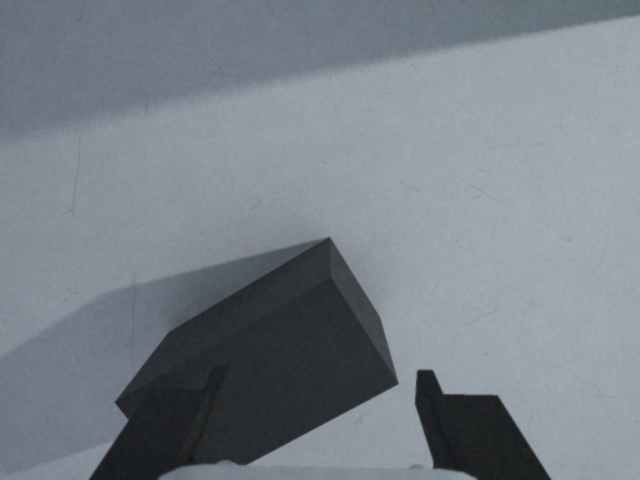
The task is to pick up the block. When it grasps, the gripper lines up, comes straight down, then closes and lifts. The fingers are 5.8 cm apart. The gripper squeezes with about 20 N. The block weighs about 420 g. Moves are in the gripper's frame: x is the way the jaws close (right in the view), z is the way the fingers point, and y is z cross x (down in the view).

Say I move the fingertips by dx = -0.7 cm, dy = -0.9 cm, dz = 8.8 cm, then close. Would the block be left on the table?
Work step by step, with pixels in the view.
Open fingertips: [251, 271] and [369, 273]
Their height above the table: 3.6 cm
Way in: clear.
The fingers overlap it by 3.8 cm from their tips.
They meet a corner or a slope.
That's too steep for friction to hold.
Answer: Yes

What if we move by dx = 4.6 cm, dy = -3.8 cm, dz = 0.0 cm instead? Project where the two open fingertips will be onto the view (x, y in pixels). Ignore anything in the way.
[381, 269] and [577, 272]

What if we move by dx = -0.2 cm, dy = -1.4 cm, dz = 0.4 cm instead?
[227, 337] and [410, 340]

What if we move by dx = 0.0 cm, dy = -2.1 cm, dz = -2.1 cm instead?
[214, 352] and [433, 356]
